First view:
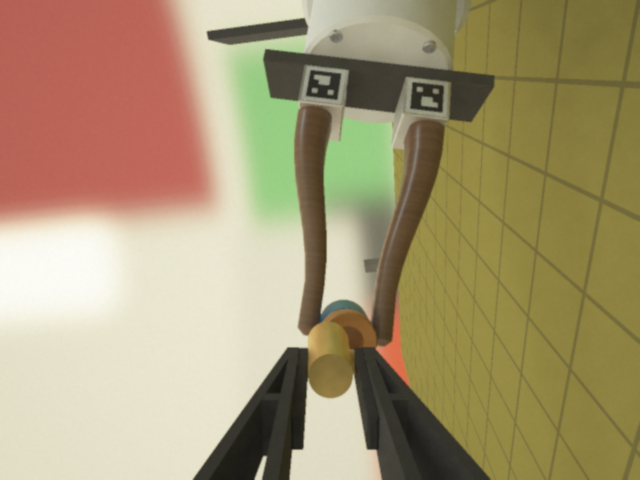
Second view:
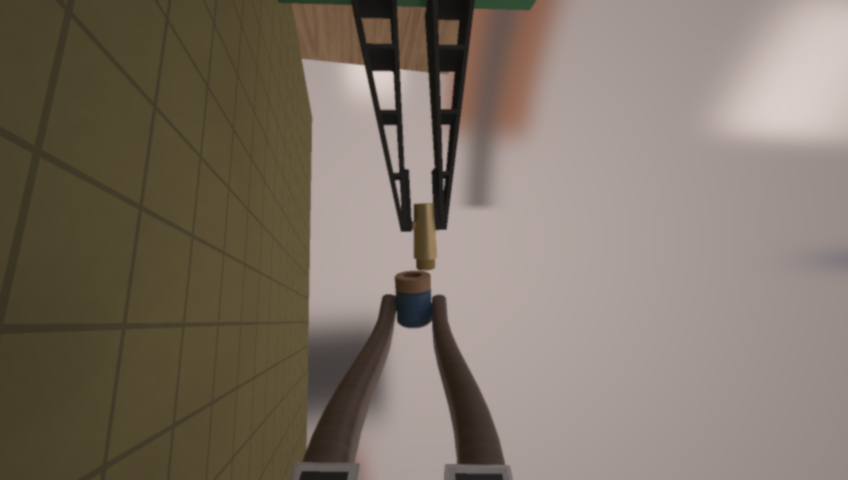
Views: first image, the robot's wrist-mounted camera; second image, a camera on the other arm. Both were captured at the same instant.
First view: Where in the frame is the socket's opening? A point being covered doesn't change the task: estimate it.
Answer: [348, 341]
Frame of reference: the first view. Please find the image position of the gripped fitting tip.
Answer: [327, 336]
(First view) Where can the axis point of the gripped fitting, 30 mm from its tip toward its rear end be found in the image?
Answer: [330, 375]
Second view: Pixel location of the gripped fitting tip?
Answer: [425, 268]
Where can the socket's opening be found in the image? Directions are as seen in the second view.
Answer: [412, 274]
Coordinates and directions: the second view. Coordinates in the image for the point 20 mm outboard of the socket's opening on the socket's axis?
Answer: [410, 233]
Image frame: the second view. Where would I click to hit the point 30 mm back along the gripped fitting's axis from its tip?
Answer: [423, 204]
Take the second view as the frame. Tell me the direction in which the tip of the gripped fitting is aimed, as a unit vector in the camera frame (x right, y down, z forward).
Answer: [0.04, 0.99, 0.17]
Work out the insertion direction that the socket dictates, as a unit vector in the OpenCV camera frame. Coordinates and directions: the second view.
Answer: [0.04, 0.99, 0.17]
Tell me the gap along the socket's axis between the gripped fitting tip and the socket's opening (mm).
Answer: 3.6 mm
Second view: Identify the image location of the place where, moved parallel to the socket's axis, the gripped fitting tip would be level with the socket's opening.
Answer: [426, 275]
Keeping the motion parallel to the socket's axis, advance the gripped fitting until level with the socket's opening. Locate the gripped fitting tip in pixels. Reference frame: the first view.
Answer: [327, 333]
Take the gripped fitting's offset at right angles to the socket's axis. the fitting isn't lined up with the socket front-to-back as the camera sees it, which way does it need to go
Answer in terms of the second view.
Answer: back, away from the camera
